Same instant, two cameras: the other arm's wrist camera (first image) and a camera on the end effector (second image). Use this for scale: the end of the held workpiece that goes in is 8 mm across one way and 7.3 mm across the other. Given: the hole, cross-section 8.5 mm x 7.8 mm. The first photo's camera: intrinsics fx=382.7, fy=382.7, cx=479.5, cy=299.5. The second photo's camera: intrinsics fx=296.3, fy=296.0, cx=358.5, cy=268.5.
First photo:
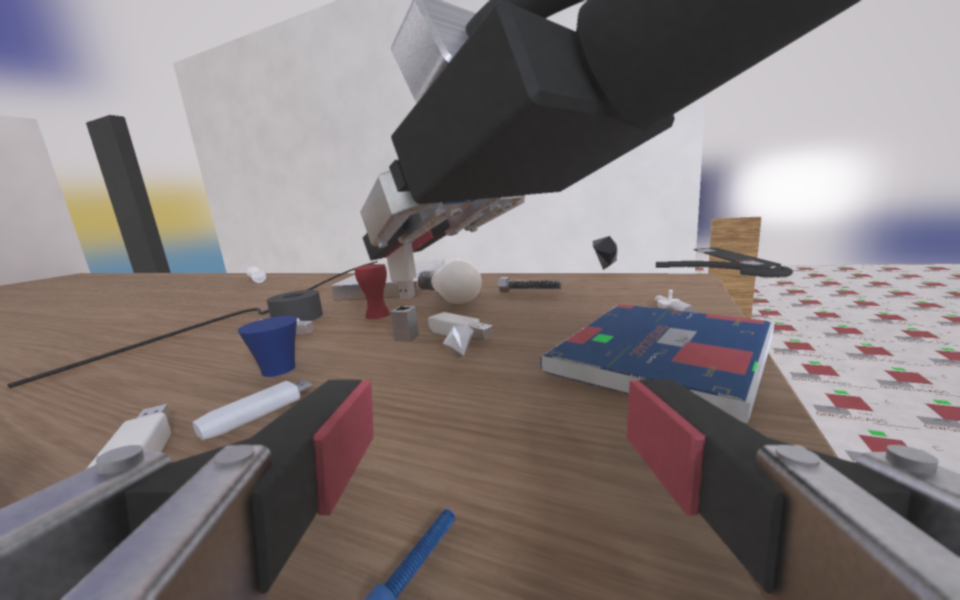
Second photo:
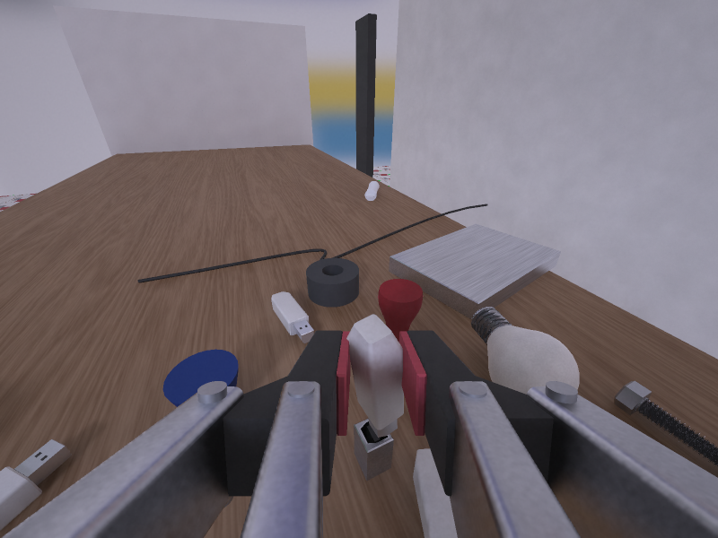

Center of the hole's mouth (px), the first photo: (403,308)
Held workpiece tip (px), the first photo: (407,297)
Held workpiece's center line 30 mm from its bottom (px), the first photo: (399,250)
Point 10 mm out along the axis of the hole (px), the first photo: (400,293)
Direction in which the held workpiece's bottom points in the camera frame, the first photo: [0.08, 0.92, 0.39]
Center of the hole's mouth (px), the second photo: (373,431)
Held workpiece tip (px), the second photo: (382,424)
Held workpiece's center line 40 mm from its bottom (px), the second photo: (374,350)
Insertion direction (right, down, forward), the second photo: [0.00, 0.87, 0.50]
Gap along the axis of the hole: 6.9 mm
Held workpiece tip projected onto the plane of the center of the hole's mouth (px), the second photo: (381,436)
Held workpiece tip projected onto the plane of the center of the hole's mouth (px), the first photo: (408,307)
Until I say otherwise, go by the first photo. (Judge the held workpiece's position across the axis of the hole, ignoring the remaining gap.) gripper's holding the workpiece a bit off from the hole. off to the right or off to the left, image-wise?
to the right
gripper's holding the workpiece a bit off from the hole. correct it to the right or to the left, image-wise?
to the left
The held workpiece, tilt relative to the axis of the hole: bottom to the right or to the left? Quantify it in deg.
Right, 2 degrees
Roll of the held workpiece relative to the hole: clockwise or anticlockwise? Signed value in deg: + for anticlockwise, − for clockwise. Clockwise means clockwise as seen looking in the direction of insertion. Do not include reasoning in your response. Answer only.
5
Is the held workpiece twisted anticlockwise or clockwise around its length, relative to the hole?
Anticlockwise
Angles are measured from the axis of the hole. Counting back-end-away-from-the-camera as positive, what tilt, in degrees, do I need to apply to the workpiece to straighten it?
8 degrees
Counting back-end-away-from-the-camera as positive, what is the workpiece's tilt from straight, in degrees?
-8 degrees
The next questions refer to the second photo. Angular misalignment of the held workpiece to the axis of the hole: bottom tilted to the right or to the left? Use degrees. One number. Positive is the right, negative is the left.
5
